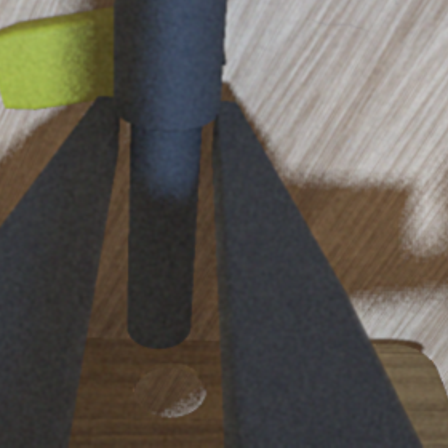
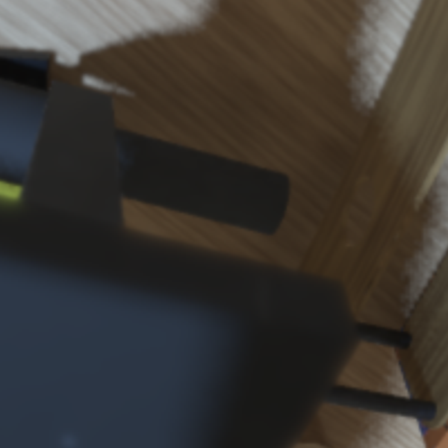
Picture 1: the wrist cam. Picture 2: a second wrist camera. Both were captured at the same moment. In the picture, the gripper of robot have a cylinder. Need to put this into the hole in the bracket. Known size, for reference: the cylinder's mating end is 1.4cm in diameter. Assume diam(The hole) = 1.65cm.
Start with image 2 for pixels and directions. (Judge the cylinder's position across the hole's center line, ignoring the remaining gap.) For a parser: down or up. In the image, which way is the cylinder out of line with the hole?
down

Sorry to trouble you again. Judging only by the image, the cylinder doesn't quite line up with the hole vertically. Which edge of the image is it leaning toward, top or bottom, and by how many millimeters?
Bottom, 3 mm

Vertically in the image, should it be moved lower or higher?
Higher
